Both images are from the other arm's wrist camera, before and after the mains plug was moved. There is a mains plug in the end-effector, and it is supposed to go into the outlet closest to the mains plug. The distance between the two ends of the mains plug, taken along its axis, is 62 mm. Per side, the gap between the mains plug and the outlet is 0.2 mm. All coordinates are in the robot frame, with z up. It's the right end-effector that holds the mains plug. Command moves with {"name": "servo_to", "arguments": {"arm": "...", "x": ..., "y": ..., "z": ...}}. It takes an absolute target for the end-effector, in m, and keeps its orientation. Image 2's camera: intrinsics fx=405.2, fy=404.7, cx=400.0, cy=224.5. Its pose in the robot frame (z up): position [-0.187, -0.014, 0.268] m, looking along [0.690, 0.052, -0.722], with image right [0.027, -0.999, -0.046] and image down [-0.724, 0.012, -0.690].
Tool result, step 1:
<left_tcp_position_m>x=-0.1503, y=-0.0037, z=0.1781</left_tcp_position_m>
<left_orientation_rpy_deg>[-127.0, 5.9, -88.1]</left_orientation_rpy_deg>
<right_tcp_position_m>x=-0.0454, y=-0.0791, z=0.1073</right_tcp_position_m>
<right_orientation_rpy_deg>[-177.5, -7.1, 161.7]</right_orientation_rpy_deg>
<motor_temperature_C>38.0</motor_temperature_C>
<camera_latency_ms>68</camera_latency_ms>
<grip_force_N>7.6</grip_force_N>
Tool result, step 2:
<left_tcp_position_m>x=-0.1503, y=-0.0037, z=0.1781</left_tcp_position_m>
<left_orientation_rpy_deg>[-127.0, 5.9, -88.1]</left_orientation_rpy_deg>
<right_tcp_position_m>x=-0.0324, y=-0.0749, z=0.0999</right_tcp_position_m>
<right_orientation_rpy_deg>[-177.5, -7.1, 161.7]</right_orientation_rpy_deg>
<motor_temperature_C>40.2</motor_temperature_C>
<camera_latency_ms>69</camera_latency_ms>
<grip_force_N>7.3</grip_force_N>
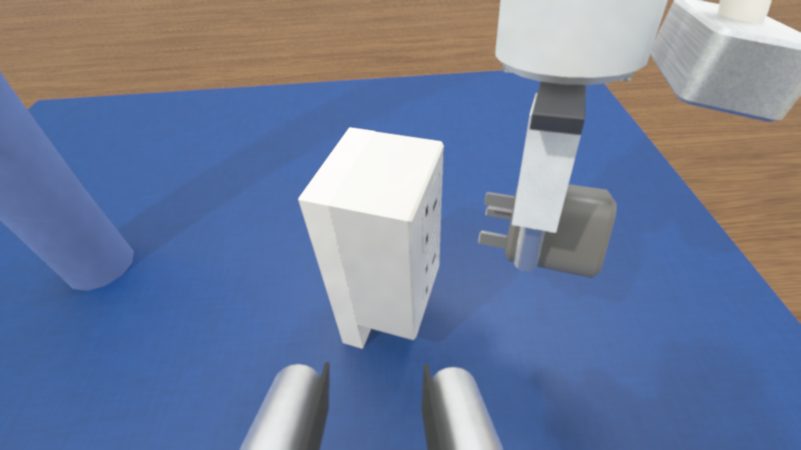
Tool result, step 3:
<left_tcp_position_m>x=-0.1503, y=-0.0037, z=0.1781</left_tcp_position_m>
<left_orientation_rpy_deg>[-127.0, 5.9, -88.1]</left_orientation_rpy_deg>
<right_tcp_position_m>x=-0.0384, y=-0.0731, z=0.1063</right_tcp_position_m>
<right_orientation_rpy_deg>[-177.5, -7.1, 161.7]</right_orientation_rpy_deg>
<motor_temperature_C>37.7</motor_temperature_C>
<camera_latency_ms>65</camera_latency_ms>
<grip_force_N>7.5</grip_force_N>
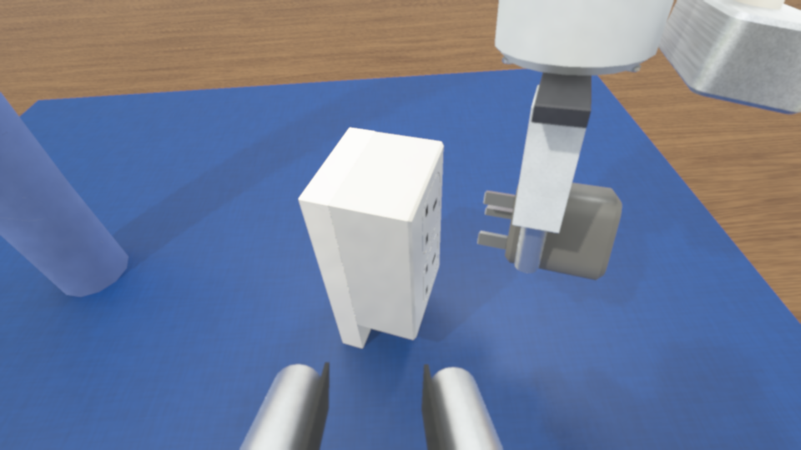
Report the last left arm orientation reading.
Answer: [-127.0, 5.9, -88.1]
